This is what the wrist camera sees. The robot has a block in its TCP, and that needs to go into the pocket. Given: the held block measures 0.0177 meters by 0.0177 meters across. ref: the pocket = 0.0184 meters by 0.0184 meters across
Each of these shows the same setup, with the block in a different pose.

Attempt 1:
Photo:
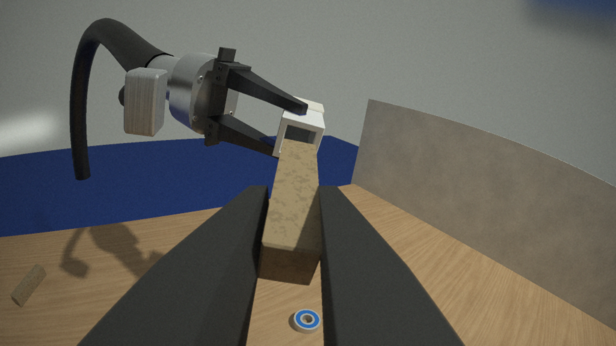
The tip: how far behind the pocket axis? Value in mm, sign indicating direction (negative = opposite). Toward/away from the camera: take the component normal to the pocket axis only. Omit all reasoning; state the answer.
0.2

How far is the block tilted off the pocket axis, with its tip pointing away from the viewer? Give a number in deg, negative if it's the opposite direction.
-2

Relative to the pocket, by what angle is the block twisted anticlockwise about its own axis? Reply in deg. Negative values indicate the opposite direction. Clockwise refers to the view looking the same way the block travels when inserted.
4

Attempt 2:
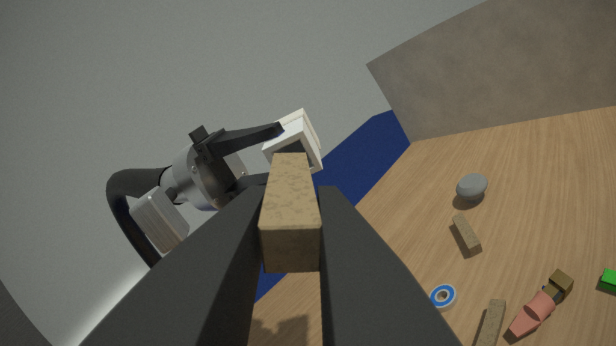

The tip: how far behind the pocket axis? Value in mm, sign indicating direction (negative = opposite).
1.8

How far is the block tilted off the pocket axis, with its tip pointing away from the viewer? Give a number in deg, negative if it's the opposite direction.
4

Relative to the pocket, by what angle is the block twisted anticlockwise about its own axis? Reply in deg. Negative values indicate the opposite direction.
-26

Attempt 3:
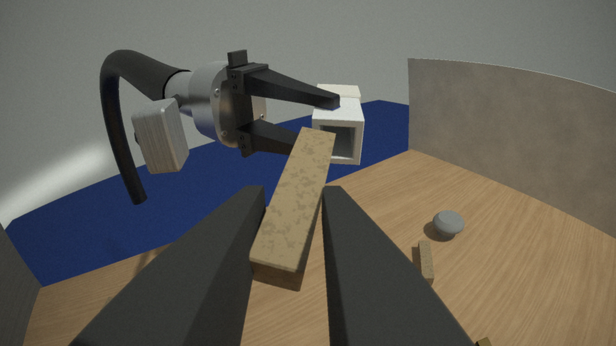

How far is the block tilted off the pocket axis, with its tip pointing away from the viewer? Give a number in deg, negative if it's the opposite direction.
-7

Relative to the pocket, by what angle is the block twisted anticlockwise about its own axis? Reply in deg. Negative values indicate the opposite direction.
-8

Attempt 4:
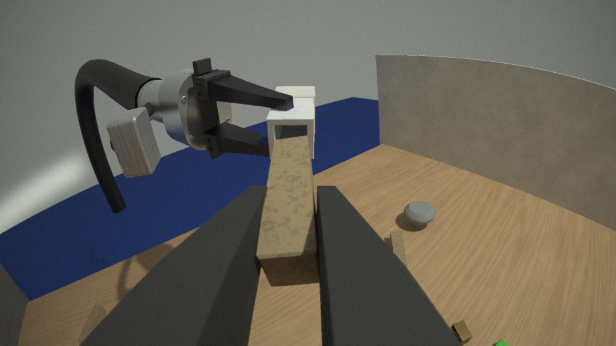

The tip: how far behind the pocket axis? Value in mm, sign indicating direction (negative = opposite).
0.5

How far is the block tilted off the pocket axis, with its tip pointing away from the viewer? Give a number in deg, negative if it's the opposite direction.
1

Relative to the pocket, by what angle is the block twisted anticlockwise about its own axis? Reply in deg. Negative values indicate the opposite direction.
8

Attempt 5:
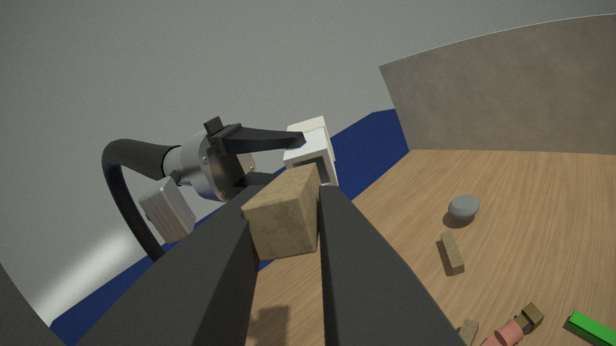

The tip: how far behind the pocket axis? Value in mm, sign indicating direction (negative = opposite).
-0.5

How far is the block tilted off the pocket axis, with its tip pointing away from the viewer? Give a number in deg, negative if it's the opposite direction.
19

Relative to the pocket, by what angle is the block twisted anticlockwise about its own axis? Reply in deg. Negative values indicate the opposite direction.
-2

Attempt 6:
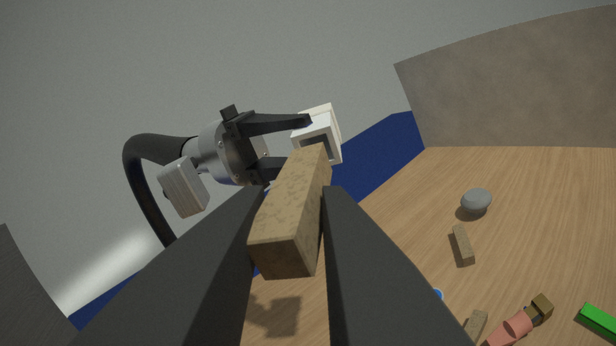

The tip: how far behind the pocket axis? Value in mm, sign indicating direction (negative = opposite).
-4.2

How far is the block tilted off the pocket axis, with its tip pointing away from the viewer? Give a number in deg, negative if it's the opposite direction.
0

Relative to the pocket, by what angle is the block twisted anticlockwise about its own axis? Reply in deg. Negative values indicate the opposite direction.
0

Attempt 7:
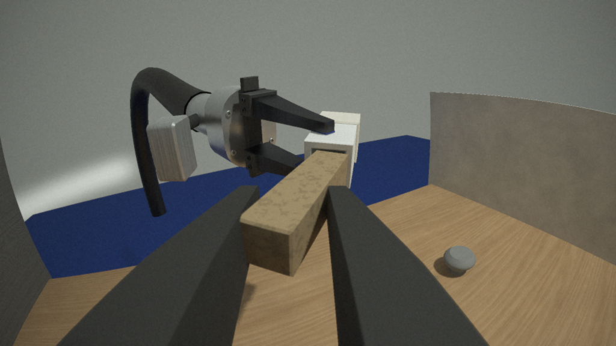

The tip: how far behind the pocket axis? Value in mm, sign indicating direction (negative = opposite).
-0.7

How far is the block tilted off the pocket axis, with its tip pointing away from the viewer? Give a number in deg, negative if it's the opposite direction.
4

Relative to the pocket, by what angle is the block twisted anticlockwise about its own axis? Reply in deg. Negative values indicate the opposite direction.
0
